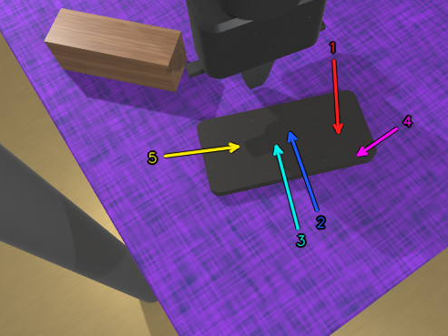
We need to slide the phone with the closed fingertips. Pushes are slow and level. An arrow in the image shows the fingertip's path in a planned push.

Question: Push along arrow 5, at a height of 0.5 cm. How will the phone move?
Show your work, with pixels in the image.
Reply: The push goes from (165, 156) to (237, 146).
In the image, it goes mostly right.
The center of mass is at (285, 141).
The push's line passes through the center of mass.
Pushing right, through the center of mass, slides it with almost no turn.
Answer: It slides along with almost no turn.
